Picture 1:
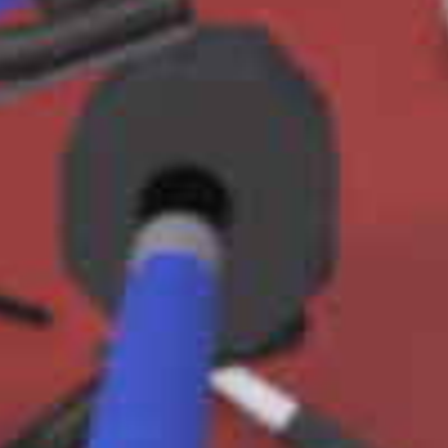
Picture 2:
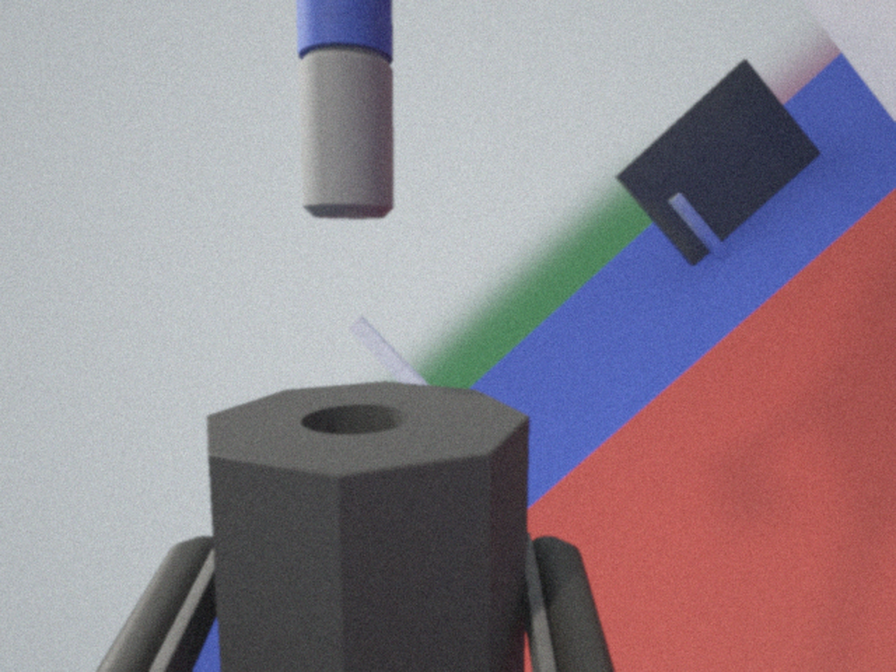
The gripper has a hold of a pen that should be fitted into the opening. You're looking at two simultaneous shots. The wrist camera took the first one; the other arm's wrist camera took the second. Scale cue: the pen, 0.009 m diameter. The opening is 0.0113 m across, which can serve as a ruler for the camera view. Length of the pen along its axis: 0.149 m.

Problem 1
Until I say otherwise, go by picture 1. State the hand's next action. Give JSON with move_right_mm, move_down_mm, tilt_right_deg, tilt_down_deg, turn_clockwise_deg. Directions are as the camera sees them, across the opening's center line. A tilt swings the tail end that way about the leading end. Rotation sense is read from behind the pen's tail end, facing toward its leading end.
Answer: {"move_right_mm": 0.0, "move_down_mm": 0.4, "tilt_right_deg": 0, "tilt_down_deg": 0, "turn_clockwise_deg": 0}
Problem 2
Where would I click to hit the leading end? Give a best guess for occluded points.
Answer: (178, 255)
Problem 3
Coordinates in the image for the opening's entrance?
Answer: (185, 212)
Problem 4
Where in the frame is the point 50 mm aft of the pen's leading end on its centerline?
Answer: (152, 417)
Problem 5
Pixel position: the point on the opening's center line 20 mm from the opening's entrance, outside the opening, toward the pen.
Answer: (178, 257)
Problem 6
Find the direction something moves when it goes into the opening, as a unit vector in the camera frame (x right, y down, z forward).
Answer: [0.00, -0.41, 0.91]
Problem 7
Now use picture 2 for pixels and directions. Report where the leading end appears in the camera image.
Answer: (349, 217)
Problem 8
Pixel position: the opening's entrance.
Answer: (356, 418)
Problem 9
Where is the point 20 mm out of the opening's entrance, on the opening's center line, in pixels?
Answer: (352, 222)
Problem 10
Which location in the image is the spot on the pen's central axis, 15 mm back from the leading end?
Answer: (346, 57)
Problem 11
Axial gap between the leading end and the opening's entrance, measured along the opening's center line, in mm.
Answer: 20.4 mm
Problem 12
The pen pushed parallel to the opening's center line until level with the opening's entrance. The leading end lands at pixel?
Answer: (353, 417)
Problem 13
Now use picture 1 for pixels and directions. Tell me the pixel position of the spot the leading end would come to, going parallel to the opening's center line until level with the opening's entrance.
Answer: (185, 209)
